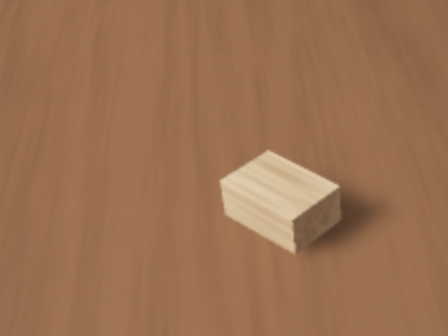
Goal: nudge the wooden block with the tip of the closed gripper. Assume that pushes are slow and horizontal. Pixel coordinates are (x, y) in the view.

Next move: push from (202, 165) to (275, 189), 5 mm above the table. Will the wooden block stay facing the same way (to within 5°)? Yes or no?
No
